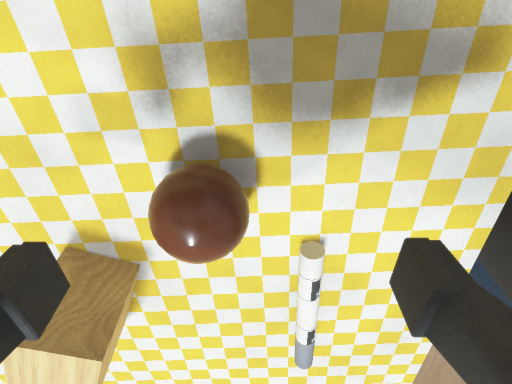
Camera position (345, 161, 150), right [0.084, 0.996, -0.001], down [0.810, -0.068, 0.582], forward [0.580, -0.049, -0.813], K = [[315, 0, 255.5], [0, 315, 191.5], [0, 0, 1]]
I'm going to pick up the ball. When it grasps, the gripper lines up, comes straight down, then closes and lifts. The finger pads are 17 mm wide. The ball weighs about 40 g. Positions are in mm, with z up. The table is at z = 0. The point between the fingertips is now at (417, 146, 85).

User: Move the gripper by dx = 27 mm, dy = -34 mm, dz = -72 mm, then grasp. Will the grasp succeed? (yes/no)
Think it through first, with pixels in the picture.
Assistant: Open fingertips: (89, 200) and (276, 198)
Their height above the table: 13 mm
Way in: clear.
The fingers overlap it by 37 mm from their tips.
Width at the pads: 50 mm
Once gripped, the pads press on it head-on.
Weight: about 40 g
Center of mass: (200, 213), 0 mm horizontally from the middle of where it's gripped
The pads can hold that.
Answer: yes
